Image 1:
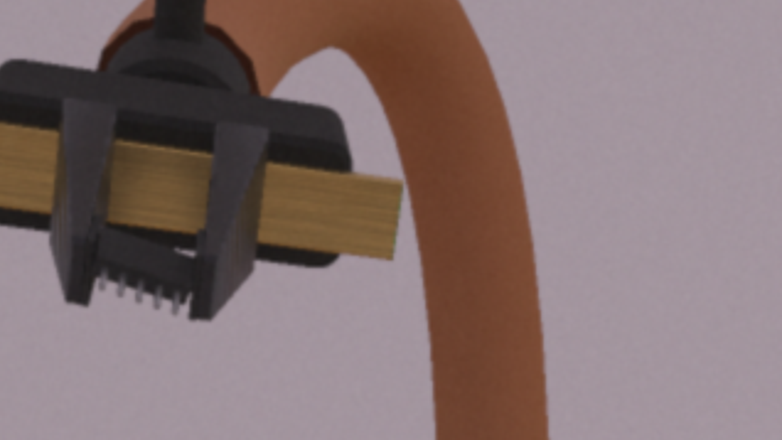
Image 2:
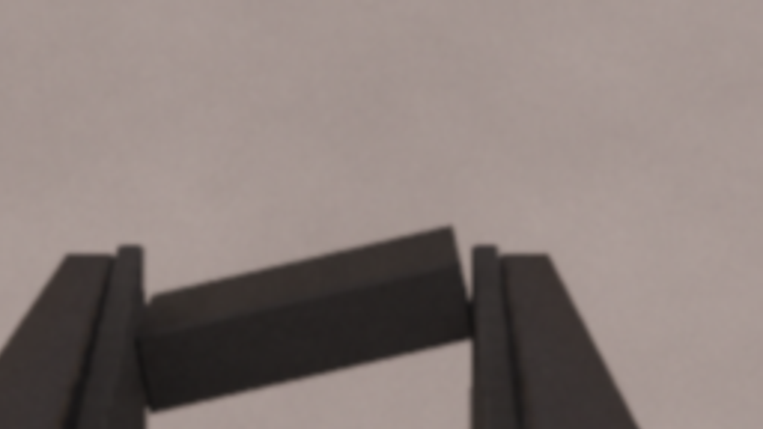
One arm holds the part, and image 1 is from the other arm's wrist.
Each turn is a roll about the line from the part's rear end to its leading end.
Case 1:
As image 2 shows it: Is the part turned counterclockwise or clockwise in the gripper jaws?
Counterclockwise
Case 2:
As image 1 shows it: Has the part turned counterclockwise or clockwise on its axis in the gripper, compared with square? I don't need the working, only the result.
Clockwise
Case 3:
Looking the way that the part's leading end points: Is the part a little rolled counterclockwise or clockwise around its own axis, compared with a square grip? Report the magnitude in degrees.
13° counterclockwise
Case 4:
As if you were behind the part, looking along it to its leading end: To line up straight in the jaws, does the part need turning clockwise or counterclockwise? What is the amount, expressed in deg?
13° clockwise
